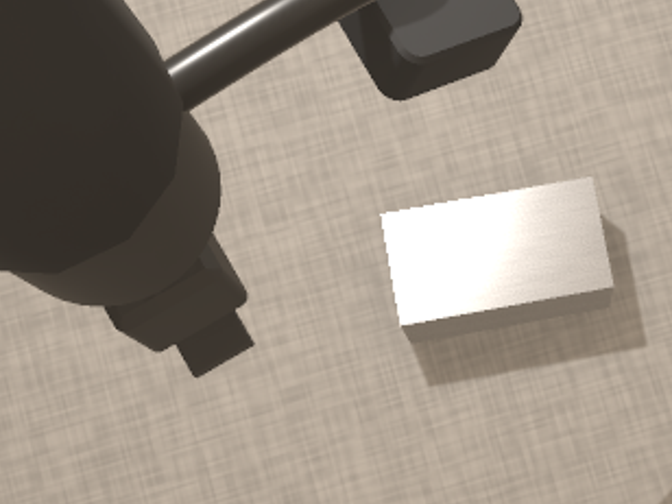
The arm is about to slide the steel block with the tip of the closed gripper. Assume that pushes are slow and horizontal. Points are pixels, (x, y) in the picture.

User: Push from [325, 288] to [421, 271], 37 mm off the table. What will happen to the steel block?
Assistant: It slides along with almost no turn.
